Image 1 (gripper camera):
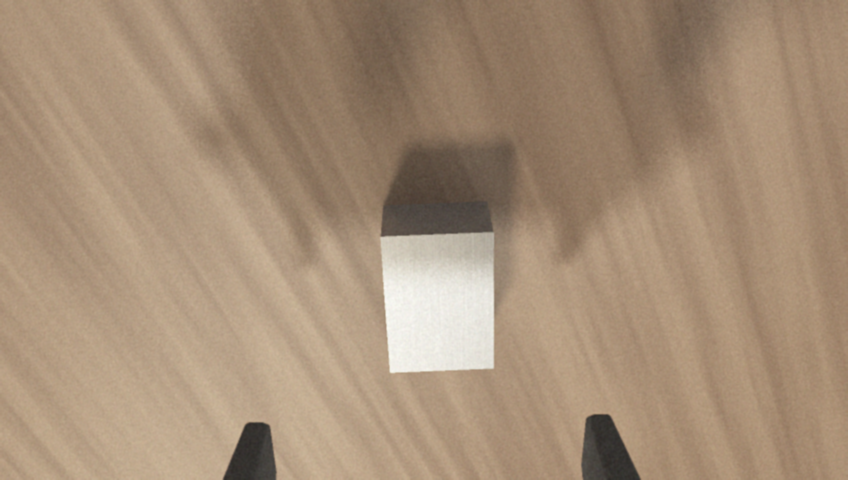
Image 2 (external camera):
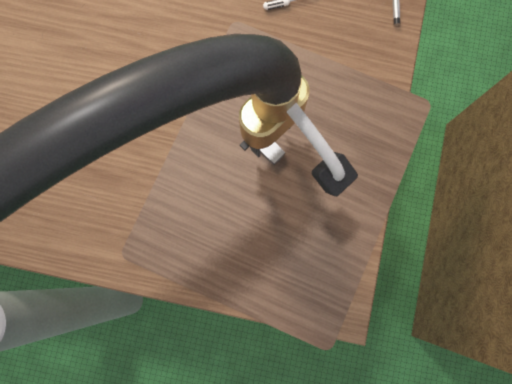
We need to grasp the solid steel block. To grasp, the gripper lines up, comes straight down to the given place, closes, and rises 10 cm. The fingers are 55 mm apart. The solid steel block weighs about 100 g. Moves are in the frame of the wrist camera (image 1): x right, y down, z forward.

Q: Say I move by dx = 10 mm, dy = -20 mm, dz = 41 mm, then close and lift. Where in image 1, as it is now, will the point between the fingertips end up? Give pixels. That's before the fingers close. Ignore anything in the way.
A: (471, 310)

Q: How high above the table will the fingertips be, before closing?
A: 8 mm

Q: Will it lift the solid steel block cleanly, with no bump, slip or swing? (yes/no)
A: yes

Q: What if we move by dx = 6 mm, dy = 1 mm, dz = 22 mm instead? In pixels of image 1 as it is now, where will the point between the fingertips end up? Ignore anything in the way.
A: (458, 420)

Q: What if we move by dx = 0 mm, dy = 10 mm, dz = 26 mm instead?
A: (427, 459)

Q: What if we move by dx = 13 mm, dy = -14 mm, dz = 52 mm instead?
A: (478, 331)

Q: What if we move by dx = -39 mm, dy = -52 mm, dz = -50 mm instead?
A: (80, 103)
